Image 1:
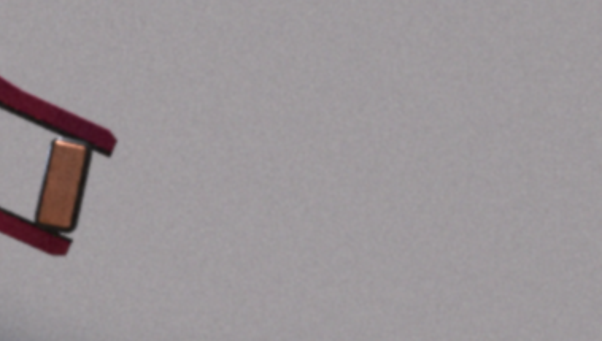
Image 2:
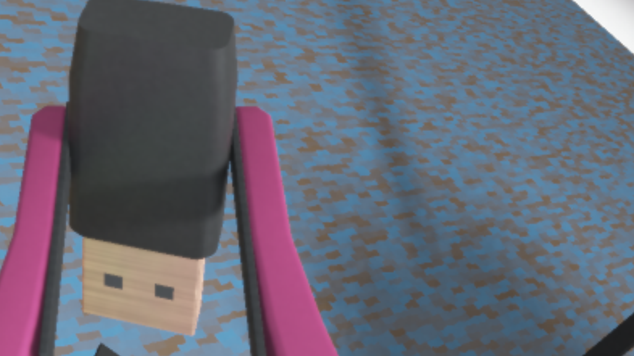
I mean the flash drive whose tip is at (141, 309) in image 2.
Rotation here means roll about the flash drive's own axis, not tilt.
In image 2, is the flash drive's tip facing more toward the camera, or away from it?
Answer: away
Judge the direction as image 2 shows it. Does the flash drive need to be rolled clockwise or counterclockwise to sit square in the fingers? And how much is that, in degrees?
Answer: counterclockwise, 12 degrees
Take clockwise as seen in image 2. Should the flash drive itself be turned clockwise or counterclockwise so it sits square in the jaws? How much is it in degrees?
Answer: counterclockwise, 12 degrees
